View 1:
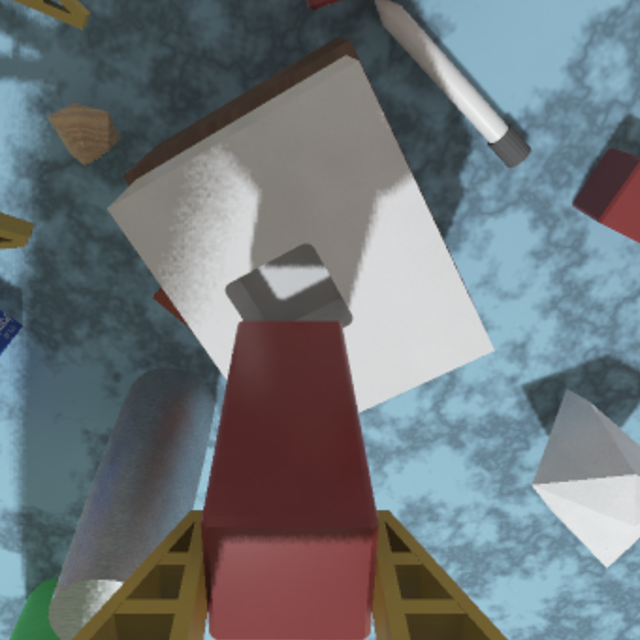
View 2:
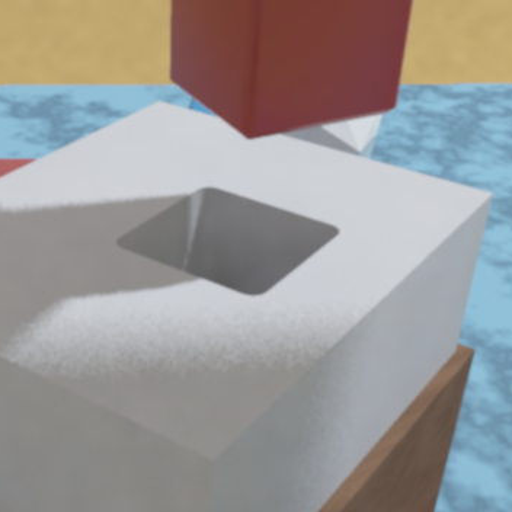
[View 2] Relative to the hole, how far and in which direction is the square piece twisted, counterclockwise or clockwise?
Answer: It's twisted 29° clockwise.
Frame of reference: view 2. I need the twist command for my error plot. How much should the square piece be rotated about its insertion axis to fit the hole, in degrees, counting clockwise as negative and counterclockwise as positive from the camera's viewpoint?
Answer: 29°
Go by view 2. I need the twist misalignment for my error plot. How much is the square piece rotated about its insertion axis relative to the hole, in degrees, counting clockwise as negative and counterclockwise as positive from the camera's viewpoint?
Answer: -29°
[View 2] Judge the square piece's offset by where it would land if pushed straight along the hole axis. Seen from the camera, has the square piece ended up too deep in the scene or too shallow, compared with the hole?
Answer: Too deep
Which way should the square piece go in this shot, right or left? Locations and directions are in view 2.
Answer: It should go left.
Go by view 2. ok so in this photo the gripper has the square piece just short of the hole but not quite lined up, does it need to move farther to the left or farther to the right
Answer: farther to the left
